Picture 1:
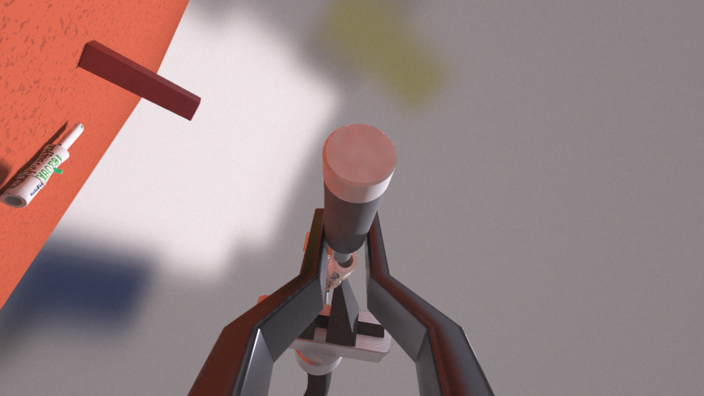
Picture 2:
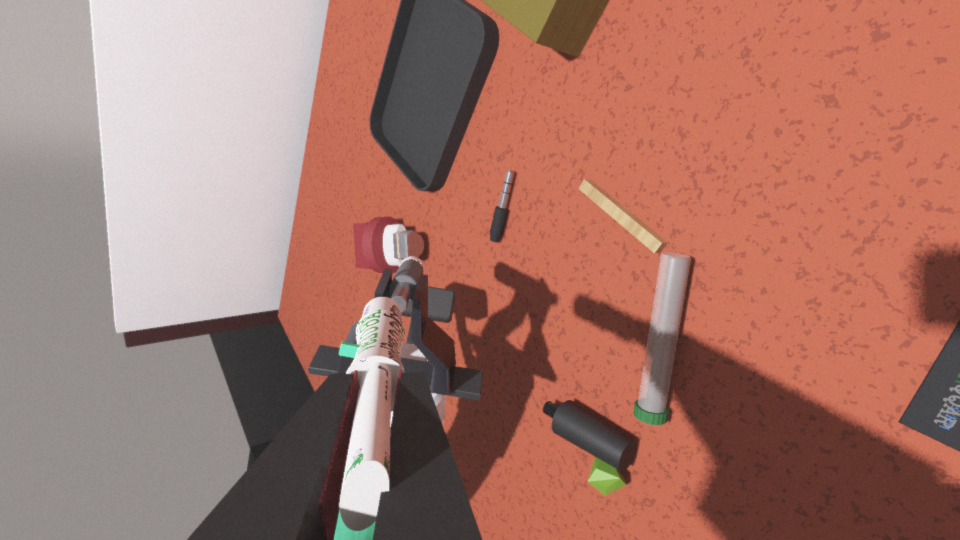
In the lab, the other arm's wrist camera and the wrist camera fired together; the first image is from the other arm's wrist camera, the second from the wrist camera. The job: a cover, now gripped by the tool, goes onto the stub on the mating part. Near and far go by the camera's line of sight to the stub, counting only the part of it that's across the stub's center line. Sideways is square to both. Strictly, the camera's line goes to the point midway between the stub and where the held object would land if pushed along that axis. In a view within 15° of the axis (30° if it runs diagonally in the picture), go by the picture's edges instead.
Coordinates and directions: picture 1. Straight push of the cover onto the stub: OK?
No. Swing the cover's back end 6.5° to the right, pivoting on its leading end. Move the cover 2 mm to the left and 5 mm nearer to the camera. Then guide it straight on.
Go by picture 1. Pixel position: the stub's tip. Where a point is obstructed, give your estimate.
(341, 253)
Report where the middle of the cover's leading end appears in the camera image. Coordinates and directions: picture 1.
(345, 259)
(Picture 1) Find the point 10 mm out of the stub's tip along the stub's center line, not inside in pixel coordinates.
(340, 258)
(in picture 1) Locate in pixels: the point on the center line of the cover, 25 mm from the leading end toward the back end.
(338, 267)
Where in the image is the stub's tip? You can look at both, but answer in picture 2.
(398, 304)
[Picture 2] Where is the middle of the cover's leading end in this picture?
(382, 314)
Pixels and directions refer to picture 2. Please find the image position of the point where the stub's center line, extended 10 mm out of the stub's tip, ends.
(395, 311)
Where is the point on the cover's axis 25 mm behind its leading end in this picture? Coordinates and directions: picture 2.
(380, 335)
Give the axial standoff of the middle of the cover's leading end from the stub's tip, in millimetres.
30
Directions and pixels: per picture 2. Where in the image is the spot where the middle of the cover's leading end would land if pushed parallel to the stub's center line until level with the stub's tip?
(391, 294)
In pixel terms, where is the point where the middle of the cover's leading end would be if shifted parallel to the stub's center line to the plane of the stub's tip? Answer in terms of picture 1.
(348, 244)
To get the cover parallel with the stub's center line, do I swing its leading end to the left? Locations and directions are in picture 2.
No
